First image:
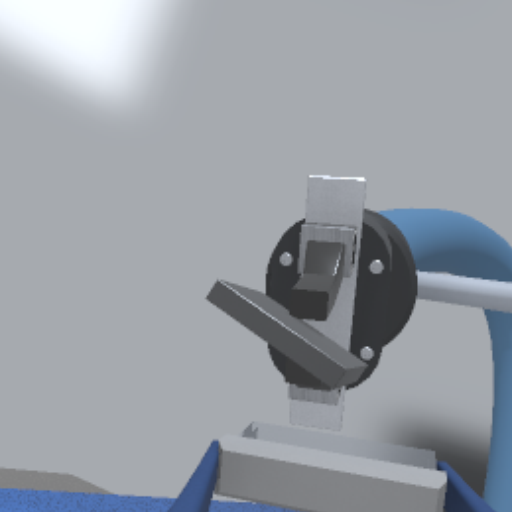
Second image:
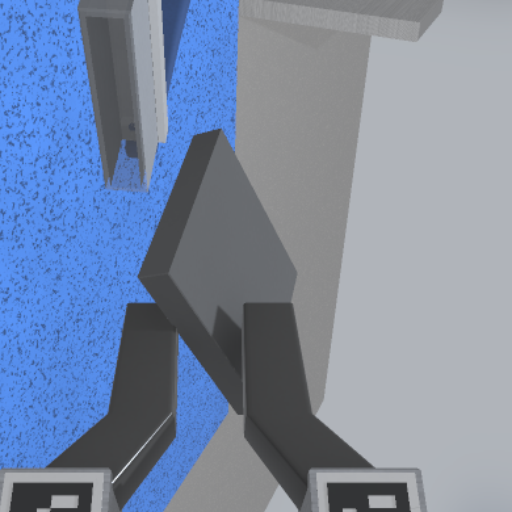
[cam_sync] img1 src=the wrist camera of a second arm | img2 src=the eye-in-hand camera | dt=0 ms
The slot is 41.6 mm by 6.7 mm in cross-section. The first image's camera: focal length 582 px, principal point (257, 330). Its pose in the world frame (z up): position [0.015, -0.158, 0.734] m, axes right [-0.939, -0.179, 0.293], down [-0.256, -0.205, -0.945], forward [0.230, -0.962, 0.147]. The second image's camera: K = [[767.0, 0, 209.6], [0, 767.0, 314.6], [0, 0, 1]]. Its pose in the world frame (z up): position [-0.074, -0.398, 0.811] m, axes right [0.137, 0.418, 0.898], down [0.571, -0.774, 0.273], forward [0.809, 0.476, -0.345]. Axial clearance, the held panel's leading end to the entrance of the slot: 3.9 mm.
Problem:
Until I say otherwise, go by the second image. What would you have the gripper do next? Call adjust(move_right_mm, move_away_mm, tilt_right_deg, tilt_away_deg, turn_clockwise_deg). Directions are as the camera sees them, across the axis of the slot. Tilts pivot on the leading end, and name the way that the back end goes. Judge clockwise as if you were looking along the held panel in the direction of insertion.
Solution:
adjust(-29.6, -15.9, 8, 3, 27)
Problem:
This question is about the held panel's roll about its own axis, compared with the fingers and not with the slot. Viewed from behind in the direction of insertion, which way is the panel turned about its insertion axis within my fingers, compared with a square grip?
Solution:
Anticlockwise
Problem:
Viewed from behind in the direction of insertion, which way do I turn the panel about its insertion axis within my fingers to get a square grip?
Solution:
Clockwise
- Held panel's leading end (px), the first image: (273, 332)
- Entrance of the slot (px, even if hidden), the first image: (338, 453)
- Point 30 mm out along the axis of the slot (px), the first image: (352, 420)
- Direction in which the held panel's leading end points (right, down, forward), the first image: [-0.31, -0.03, -0.95]
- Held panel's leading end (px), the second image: (249, 208)
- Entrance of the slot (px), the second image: (116, 112)
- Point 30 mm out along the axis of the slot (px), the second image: (87, 230)
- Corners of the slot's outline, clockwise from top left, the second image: (85, 16), (123, 18), (141, 189), (110, 186)
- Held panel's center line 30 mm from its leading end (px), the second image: (216, 317)
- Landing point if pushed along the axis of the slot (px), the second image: (250, 194)
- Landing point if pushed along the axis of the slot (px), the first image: (269, 334)
